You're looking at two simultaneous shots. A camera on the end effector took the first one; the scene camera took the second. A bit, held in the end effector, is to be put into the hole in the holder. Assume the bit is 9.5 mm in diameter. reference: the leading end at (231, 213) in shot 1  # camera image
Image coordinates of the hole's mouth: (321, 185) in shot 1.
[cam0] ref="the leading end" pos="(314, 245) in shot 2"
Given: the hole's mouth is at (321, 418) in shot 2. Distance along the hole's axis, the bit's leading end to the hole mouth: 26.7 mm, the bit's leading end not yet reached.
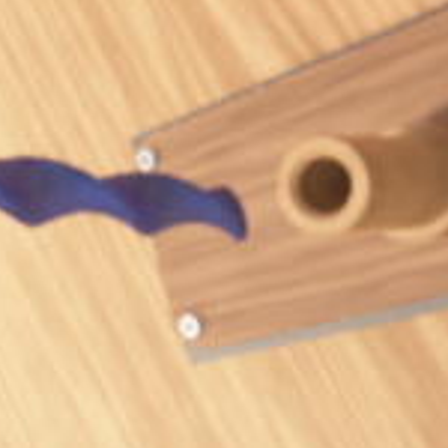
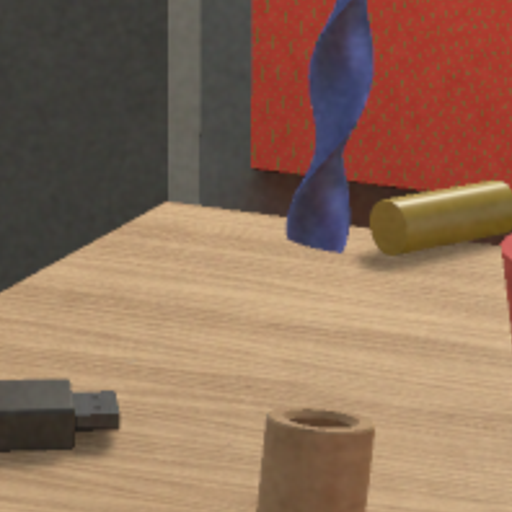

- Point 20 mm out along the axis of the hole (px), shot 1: (248, 187)
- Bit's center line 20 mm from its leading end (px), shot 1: (148, 204)
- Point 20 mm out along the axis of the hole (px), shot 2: (335, 292)
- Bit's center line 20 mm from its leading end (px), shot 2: (334, 117)
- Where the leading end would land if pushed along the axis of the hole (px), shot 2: (297, 413)
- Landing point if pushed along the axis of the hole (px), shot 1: (331, 208)
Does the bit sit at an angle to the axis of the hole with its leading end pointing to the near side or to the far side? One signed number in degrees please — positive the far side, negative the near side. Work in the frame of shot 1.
1
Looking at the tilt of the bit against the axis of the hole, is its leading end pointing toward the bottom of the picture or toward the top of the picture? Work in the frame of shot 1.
Down
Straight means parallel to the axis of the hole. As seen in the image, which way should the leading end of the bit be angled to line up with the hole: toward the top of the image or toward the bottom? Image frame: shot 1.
top
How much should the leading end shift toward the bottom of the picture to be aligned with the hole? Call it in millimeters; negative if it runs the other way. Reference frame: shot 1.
-4
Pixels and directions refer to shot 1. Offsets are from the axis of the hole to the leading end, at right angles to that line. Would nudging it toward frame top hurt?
No
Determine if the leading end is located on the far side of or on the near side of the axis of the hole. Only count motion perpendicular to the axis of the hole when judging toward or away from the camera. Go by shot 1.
Near side
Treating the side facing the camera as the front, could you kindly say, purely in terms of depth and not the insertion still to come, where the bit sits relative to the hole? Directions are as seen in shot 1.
In front of it
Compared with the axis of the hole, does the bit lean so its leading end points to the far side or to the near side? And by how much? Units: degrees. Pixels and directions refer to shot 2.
5 degrees to the far side
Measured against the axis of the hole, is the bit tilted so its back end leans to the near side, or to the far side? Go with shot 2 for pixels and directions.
Near side
